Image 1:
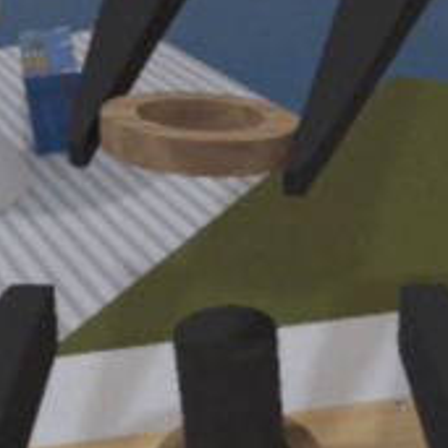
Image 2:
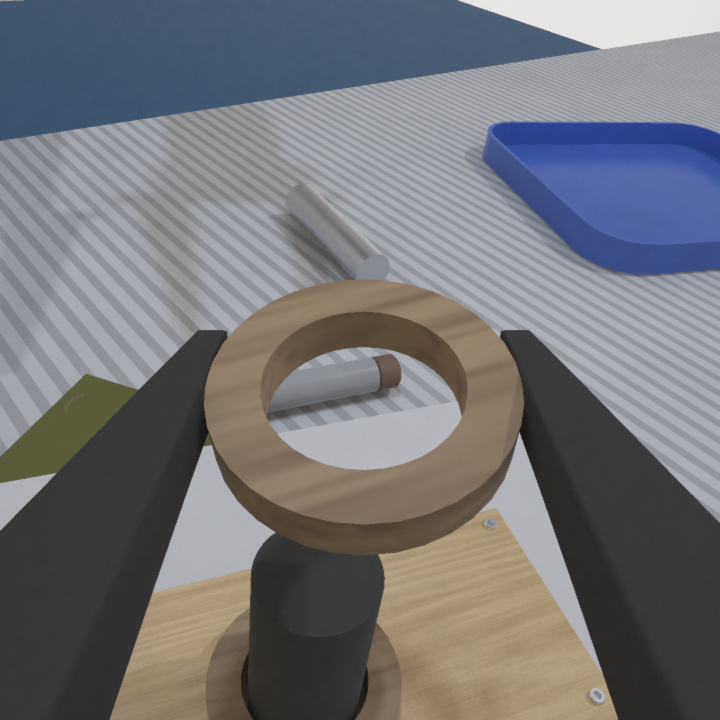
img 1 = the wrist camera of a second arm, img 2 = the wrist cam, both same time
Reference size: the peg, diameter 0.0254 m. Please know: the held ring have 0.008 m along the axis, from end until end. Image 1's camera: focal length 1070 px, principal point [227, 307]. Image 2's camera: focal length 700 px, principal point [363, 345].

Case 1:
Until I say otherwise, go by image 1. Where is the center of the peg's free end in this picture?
[224, 332]
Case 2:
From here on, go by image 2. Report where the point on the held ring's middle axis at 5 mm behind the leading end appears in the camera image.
[363, 395]
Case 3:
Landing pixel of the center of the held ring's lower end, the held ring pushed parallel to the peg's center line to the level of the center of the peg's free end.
[335, 597]
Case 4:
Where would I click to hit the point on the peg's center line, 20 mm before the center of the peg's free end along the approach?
[327, 505]
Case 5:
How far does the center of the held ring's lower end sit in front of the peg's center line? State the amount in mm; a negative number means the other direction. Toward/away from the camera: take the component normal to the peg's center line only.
4.3
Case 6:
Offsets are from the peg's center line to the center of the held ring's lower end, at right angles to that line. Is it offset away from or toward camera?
Toward
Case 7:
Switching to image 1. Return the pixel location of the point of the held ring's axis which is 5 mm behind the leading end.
[200, 126]
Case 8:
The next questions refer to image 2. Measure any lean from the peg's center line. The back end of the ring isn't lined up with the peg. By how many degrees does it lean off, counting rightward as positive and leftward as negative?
-5.8°
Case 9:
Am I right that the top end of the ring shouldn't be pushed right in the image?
No
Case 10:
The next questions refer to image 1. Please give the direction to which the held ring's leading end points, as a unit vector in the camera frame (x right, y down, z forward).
[-0.07, 0.91, 0.41]
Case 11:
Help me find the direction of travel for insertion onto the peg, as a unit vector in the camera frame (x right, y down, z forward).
[0.07, 0.85, 0.51]
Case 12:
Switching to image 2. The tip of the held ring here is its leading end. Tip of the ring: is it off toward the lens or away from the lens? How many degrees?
Away from the lens, 9.1°
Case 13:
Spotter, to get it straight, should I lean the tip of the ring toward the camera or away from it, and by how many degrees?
Toward the camera, 9.1°
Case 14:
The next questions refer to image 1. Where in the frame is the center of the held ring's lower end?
[198, 148]
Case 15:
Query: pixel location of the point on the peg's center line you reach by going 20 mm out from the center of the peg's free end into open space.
[218, 259]
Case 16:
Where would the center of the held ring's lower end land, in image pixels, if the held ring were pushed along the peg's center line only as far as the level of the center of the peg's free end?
[215, 321]
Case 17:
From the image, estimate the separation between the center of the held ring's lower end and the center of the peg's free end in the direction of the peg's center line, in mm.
45.5
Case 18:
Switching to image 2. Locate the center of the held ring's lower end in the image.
[363, 417]
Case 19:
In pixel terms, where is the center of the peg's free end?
[318, 574]
